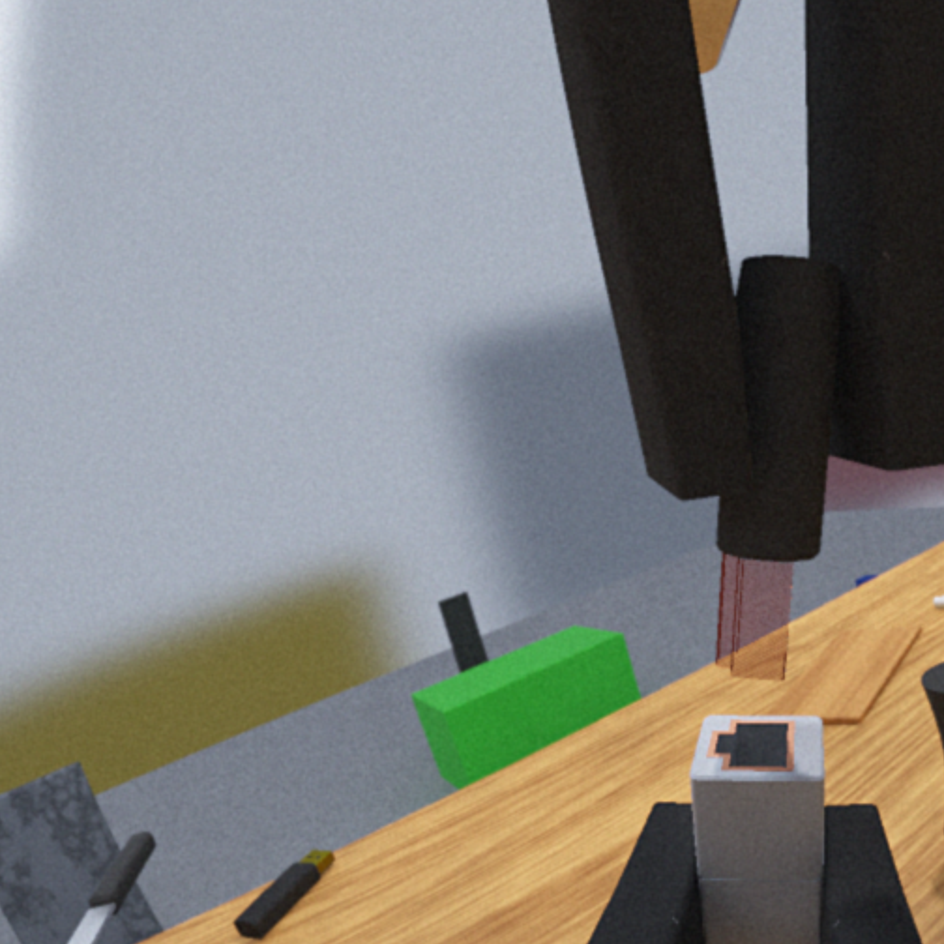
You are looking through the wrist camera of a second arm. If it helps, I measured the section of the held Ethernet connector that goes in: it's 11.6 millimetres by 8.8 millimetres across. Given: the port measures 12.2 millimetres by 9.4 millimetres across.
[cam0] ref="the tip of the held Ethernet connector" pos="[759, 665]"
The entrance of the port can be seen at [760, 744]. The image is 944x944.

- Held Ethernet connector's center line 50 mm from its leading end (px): [790, 270]
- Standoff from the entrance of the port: 10.4 mm
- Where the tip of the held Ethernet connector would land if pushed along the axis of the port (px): [761, 736]
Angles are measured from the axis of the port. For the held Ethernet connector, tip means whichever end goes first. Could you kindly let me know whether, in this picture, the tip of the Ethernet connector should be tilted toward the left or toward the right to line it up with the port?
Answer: The tip should be tilted toward the right.
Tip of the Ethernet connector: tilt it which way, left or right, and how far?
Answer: 5° to the right
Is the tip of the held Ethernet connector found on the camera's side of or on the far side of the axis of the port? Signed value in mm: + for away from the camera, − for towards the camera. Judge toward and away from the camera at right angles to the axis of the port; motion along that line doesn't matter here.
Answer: 2.2
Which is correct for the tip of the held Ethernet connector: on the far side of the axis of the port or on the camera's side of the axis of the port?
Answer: Far side
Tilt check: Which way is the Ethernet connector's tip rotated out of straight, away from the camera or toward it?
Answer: The tip is rotated 5° toward the camera.
